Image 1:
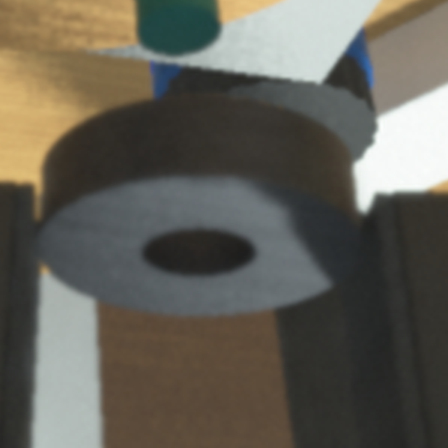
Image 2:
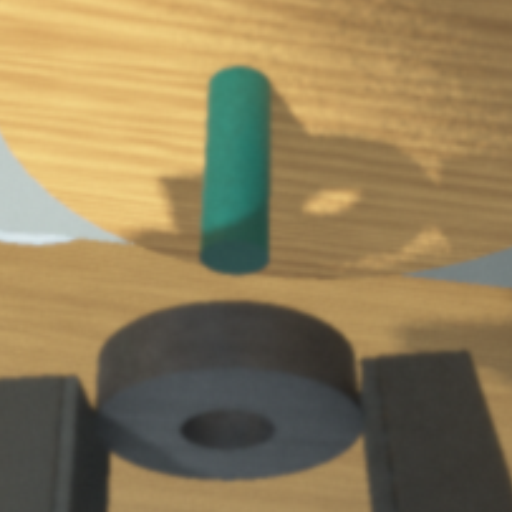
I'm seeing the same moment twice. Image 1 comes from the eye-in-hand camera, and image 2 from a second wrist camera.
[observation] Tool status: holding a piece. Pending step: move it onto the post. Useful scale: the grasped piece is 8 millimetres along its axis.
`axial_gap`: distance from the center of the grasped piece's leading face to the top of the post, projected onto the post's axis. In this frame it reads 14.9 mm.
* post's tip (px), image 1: [179, 31]
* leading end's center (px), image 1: [196, 174]
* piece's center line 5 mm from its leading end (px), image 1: [197, 223]
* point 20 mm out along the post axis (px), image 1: [199, 211]
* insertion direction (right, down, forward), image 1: [-0.04, -0.74, 0.67]
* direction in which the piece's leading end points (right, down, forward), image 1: [0.02, -0.78, 0.63]
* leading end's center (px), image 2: [225, 364]
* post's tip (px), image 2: [234, 258]
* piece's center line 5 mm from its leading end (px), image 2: [226, 406]
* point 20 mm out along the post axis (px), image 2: [229, 415]
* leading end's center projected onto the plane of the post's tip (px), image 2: [229, 249]
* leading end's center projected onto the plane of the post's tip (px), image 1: [181, 44]

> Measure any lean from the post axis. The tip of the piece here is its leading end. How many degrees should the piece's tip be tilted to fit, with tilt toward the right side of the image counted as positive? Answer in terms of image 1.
-4°

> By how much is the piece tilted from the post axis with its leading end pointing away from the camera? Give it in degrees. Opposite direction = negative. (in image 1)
-2

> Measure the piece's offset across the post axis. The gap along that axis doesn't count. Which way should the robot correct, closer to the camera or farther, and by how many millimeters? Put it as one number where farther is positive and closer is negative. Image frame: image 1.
-2.2 mm

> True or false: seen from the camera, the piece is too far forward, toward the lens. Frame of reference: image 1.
False

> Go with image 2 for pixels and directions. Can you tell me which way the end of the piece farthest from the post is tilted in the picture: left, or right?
Right

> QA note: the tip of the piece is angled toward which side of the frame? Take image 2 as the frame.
Left
